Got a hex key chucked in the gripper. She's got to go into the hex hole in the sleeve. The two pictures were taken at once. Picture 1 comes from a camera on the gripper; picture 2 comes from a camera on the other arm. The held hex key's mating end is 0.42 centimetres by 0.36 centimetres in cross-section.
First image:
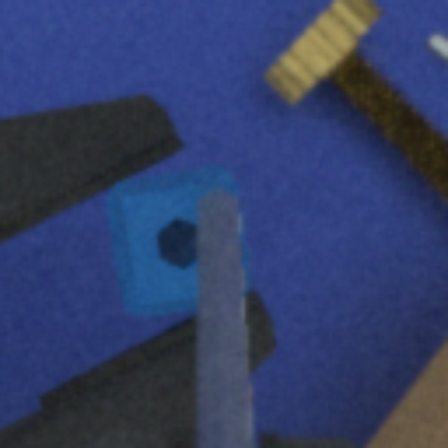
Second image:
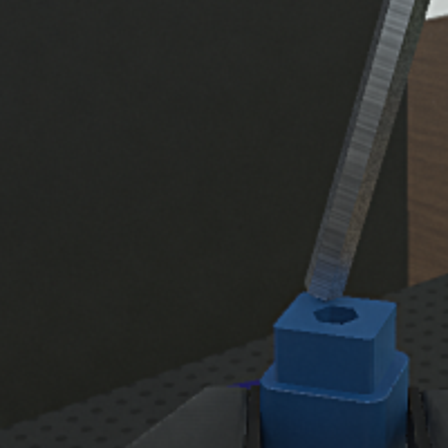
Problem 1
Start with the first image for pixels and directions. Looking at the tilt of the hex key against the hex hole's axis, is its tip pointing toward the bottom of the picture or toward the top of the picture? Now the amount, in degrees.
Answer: up, 16°
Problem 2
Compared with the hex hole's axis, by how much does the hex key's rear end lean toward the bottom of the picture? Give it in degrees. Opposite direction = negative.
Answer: 16
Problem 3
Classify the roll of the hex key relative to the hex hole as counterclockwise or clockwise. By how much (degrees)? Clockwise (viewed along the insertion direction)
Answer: clockwise, 2°
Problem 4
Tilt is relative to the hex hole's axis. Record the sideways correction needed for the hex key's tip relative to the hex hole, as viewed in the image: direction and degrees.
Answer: Left, 2°
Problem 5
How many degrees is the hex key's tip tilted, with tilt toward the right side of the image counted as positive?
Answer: 2°
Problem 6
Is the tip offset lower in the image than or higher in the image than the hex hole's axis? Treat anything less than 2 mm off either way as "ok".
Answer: higher
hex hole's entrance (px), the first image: (180, 243)
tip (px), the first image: (218, 208)
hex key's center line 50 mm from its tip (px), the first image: (225, 413)
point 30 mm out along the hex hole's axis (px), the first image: (193, 253)
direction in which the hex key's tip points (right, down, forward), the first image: [0.02, -0.38, 0.92]
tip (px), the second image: (322, 291)
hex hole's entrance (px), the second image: (335, 314)
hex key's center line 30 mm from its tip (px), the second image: (400, 20)
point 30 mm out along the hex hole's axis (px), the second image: (338, 14)
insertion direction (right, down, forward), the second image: [0.02, 0.90, 0.44]
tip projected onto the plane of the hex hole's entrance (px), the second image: (322, 297)
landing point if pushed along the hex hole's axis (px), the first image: (218, 208)
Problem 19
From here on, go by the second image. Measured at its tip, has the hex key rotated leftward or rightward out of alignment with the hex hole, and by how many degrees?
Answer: Leftward, 14°
